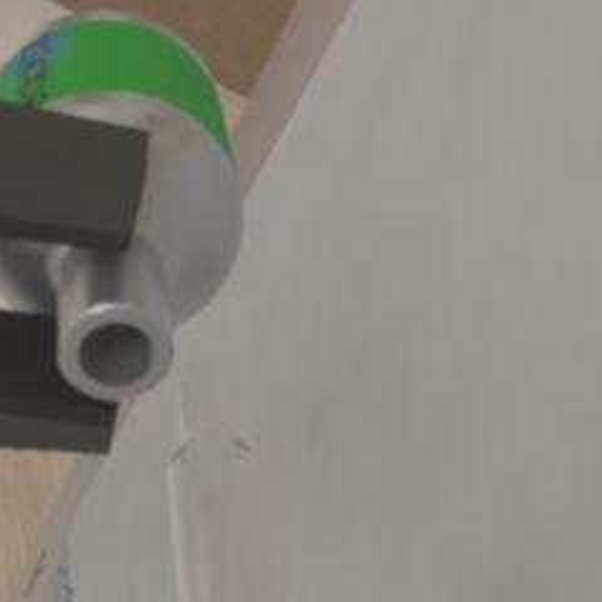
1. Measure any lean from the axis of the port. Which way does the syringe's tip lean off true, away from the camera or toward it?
Away
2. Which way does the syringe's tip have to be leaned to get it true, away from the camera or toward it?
Toward
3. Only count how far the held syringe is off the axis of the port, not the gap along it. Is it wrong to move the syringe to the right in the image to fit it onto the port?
Yes
